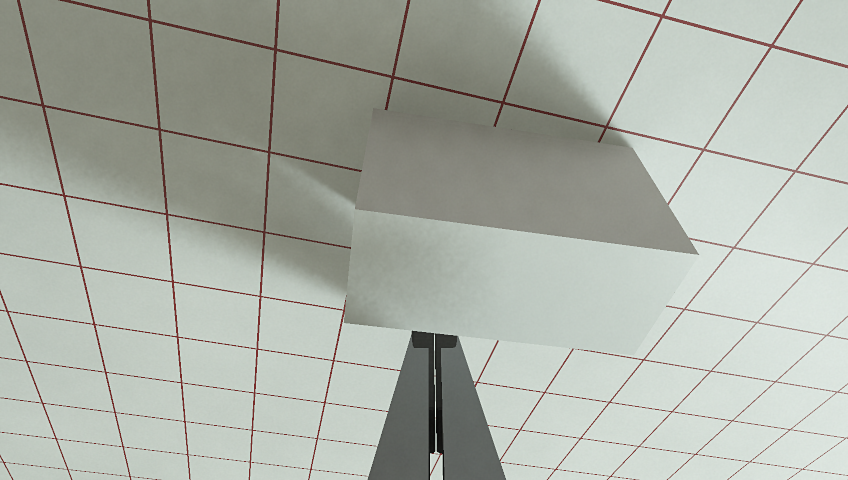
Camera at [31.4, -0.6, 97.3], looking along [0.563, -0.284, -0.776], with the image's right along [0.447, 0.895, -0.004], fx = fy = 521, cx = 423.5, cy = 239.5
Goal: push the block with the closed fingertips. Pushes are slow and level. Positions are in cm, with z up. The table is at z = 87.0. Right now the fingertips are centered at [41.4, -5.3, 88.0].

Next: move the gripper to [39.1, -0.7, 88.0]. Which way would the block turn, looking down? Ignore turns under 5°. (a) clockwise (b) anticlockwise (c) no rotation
b

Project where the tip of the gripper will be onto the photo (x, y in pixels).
[574, 219]
